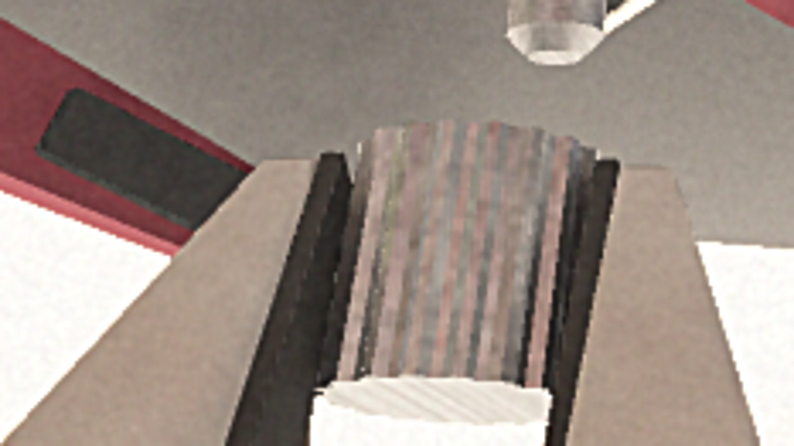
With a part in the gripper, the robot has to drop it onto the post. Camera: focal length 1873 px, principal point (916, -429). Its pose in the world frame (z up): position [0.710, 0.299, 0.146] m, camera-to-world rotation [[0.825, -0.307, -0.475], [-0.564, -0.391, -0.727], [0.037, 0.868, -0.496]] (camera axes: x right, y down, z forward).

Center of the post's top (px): (554, 57)
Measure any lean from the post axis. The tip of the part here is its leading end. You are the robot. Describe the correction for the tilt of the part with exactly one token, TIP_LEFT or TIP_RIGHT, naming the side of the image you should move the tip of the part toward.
TIP_LEFT
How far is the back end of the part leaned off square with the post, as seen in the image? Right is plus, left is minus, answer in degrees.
-4°
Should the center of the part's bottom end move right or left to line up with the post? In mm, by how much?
4 mm right
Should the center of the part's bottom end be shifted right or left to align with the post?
Right
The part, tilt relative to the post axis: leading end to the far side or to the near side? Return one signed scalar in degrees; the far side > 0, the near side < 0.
4
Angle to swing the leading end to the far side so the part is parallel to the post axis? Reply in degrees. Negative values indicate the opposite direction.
-4
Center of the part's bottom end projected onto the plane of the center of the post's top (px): (492, 56)
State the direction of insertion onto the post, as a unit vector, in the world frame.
[0.00, 0.00, -1.00]
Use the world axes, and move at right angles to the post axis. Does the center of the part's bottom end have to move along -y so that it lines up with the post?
Yes
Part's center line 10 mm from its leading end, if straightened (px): (472, 329)
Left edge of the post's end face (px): (528, 57)
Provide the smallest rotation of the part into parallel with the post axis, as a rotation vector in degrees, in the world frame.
[5, 0, 0]
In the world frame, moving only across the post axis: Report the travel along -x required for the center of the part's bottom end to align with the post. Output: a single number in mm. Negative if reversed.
-3
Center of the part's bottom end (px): (485, 157)
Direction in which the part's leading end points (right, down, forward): [0.02, -0.83, 0.56]
